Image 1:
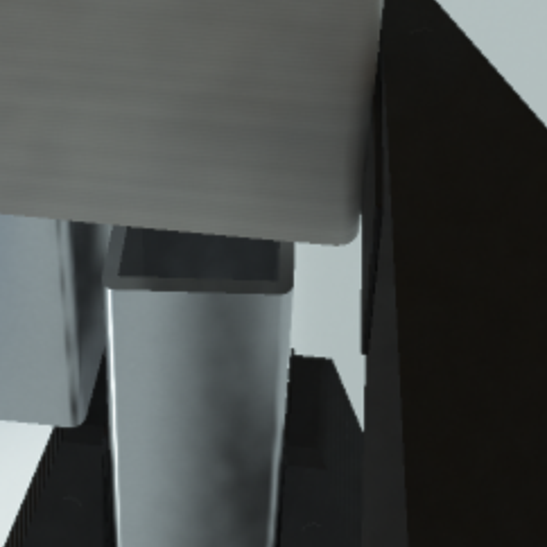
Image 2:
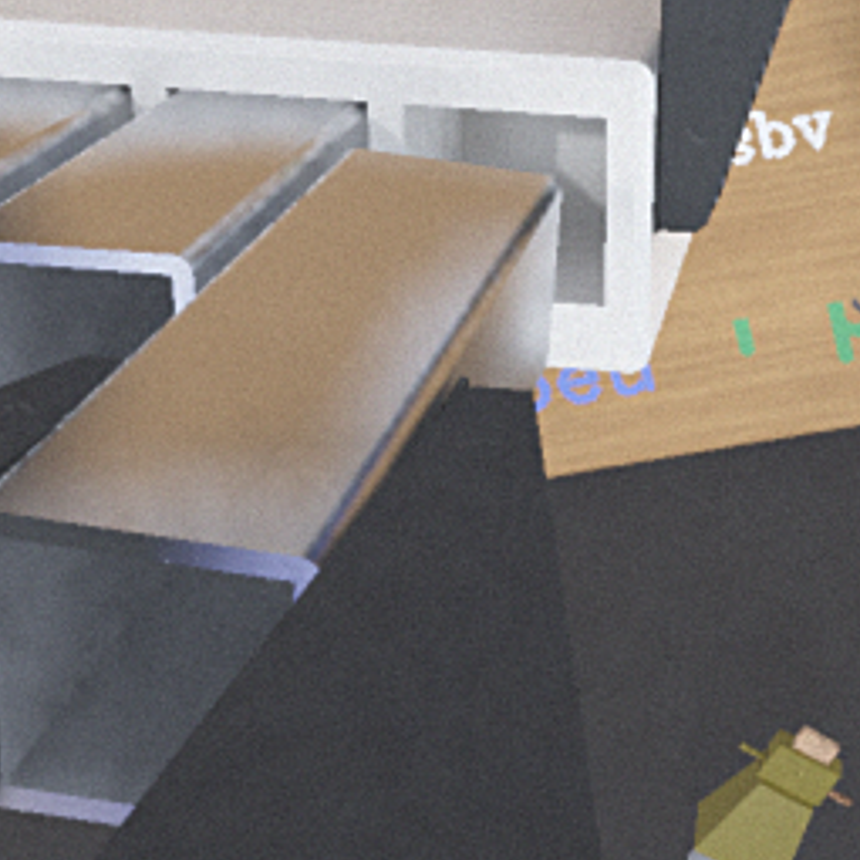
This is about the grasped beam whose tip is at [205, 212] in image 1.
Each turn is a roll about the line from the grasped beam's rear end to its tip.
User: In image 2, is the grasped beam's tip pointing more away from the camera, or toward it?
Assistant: away
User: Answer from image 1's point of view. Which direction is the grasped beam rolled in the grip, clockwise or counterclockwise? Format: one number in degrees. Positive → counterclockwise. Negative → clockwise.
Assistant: 4.4
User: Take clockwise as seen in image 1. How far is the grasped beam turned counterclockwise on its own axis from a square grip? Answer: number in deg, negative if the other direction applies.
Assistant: 4.4
